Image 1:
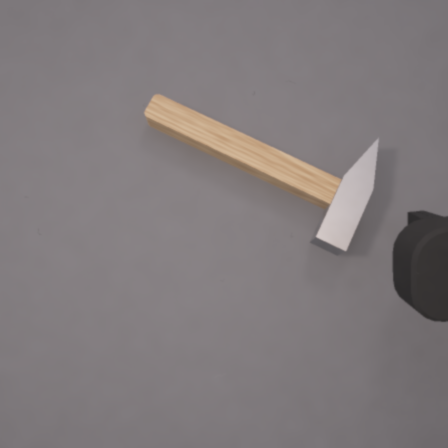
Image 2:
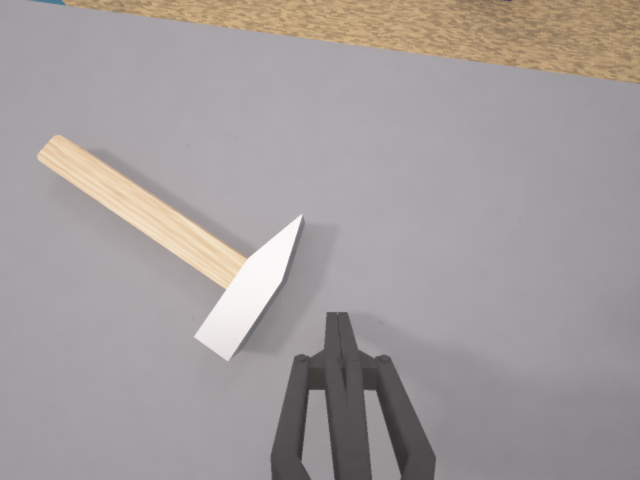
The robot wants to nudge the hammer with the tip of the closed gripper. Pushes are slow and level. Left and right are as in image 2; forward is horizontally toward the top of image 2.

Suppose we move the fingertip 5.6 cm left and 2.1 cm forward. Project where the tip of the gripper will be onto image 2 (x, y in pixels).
(256, 288)

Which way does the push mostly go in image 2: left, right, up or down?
left

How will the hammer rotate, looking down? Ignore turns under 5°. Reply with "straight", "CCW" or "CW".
straight

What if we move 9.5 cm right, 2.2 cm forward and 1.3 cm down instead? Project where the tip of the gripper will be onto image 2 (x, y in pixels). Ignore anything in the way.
(463, 287)
